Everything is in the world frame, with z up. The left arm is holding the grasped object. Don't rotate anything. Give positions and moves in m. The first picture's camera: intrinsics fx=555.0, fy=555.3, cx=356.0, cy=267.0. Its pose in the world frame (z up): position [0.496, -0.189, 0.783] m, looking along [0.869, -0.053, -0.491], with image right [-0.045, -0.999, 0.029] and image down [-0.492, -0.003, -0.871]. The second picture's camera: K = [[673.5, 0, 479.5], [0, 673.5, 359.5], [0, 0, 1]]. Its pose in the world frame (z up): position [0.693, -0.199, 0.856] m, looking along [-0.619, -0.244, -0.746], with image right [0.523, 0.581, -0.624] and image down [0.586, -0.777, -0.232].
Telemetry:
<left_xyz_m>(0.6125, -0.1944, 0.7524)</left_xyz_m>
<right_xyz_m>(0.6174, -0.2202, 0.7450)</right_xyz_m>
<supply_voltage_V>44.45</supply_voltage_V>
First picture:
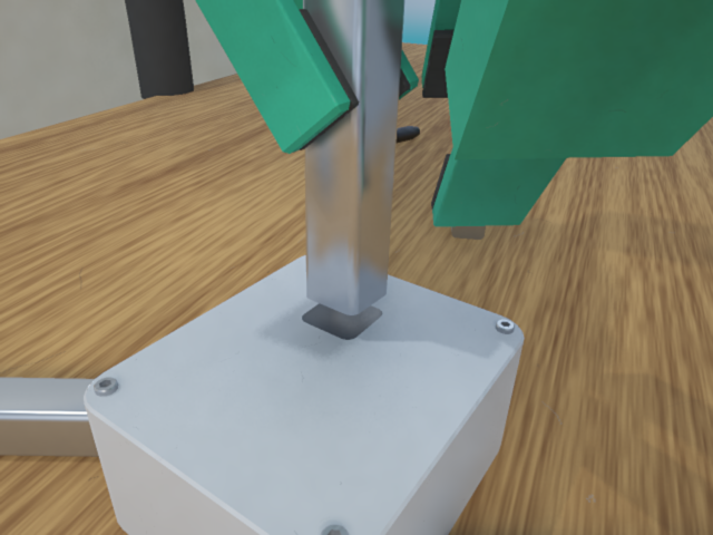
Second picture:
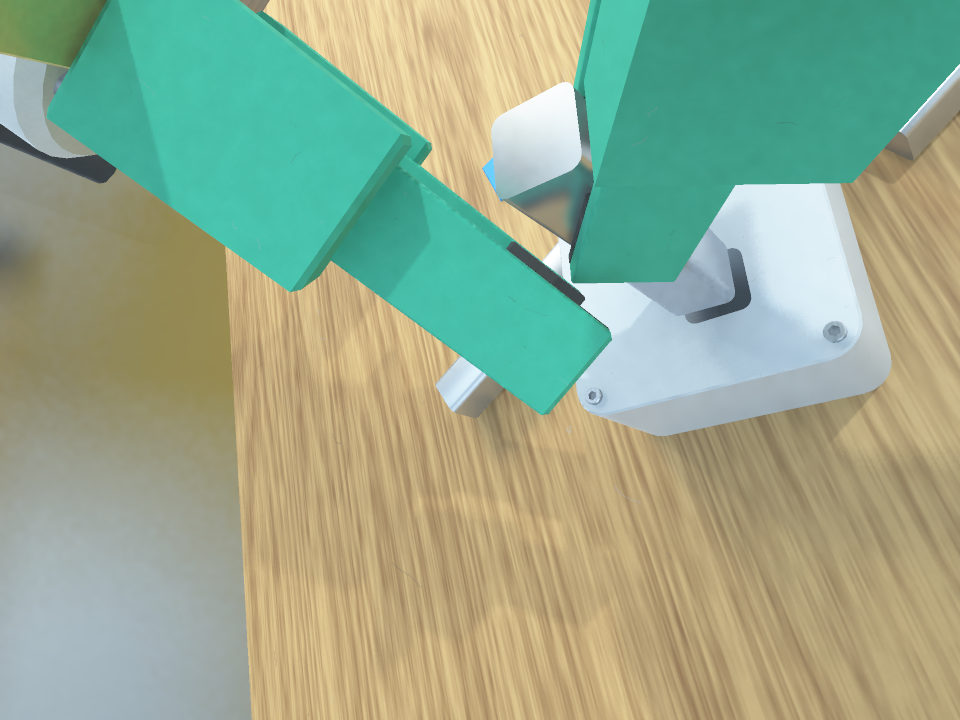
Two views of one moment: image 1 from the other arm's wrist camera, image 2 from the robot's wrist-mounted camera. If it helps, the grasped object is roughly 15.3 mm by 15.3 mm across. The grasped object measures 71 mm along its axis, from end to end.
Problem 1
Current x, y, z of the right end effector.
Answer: (0.6174, -0.2202, 0.7450)

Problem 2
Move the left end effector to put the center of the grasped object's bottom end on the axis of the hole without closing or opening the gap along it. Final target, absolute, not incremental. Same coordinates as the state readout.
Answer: (0.6131, -0.1935, 0.7524)
